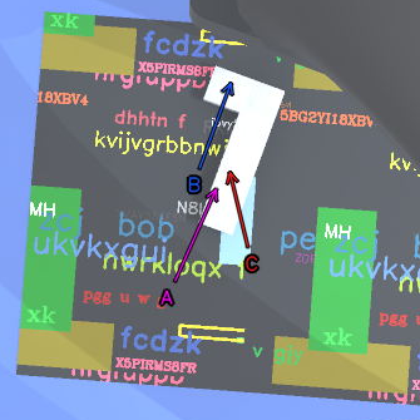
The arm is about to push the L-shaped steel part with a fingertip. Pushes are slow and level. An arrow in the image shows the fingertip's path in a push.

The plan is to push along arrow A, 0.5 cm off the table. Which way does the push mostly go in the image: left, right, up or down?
up

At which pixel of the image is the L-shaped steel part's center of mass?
(238, 143)

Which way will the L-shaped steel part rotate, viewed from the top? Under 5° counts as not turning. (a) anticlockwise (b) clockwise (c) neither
c
